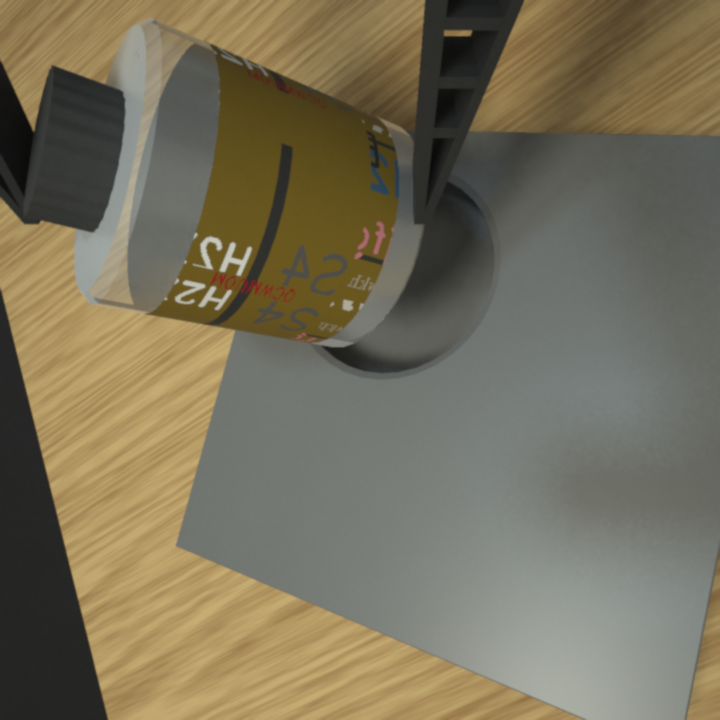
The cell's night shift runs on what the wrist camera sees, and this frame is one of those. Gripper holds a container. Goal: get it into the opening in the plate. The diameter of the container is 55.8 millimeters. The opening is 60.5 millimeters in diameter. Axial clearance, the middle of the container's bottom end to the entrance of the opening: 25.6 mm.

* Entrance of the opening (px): [388, 269]
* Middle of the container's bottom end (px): [358, 238]
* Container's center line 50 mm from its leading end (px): [158, 178]
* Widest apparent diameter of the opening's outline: 212 px
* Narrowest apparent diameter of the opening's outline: 183 px
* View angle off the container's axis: 59°
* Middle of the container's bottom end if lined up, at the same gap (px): [350, 236]
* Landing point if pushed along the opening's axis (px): [395, 270]

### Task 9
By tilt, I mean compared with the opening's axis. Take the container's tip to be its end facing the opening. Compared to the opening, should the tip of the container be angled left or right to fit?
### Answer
Left.

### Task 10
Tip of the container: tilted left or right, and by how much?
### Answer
Right by 31°
